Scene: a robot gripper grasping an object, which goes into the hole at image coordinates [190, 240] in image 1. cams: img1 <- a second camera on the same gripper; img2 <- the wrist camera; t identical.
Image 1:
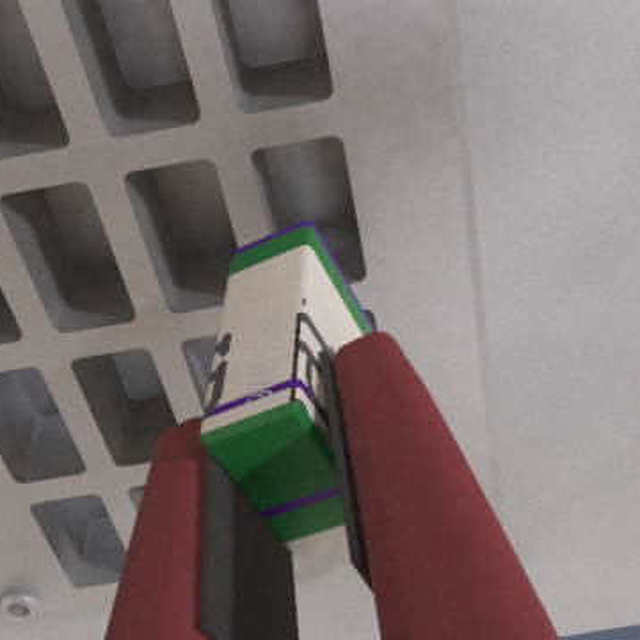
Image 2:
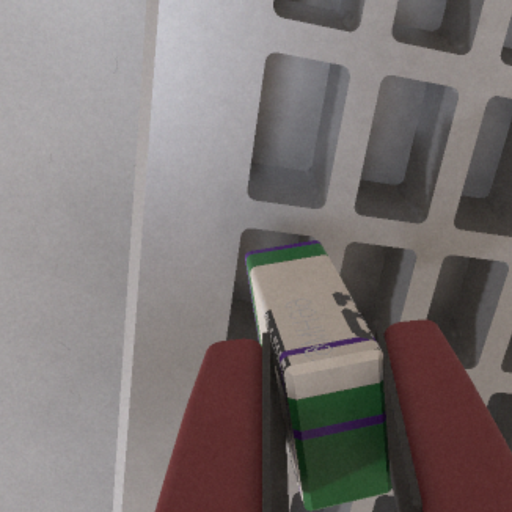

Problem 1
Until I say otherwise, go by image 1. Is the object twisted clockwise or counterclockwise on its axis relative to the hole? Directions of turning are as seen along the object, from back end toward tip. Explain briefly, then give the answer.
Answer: Across its tip, its midline runs from (277, 308) to (342, 282)
Matched to the hole, that would run from (273, 300) to (345, 290)
So it's rolled about 16° counterclockwise
Answer: Counterclockwise
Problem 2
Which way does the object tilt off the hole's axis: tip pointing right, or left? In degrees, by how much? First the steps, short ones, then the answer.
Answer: Tip at (309, 295)
30 mm back along its center line: (297, 479)
If it were straight, that would be at (316, 463)
The difference has a component of 16.2 px left
At about 10.75 px/mm, that's 16.2 / 10.75 = 1.5 mm
Its back end leans asin(1.5 / 30) = 3° that way, so its tip points right
Answer: Right, 3°
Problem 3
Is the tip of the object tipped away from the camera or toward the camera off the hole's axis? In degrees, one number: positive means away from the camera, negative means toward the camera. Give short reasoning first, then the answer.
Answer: Tip at (309, 295)
30 mm back along its center line: (297, 479)
If it were straight, that would be at (316, 463)
The difference has a component of 17.4 px away from the camera
At about 8.08 px/mm, that's 17.4 / 8.08 = 2.2 mm
Its back end leans asin(2.2 / 30) = 4° that way, so its tip points toward the camera
Answer: -4
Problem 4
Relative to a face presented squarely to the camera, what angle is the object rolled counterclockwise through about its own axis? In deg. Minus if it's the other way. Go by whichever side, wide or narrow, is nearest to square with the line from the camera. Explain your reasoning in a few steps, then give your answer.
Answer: Across its tip, its midline runs from (277, 308) to (342, 282)
Square to the camera, that would run from (272, 292) to (346, 298)
So it's rolled about 30° counterclockwise
Answer: +30
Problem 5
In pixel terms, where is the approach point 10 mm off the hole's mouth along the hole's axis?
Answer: (183, 281)
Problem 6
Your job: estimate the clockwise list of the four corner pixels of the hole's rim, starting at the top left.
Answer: (120, 173), (213, 156), (253, 300), (169, 315)
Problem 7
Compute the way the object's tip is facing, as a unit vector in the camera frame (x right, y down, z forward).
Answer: [-0.01, -0.68, 0.74]
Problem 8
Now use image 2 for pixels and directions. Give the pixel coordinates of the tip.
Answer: (290, 307)
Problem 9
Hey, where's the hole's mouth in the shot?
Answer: (369, 304)
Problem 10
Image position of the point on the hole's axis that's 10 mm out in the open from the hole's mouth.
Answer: (381, 336)
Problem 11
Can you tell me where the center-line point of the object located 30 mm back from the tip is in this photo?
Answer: (340, 429)
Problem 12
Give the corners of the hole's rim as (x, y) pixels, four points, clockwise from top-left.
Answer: (347, 240), (418, 250), (389, 361), (322, 355)
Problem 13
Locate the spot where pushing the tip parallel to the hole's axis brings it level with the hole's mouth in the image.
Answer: (283, 271)
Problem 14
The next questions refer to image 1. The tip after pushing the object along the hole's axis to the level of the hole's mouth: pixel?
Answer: (307, 248)
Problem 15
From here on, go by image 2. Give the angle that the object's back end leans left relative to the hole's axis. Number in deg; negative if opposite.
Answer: -5
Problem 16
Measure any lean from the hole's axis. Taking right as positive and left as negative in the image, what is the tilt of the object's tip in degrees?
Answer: -5°
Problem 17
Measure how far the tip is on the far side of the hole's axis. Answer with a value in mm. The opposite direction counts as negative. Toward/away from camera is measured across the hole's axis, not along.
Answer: -9.7
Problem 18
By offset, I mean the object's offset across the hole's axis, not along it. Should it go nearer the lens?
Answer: No
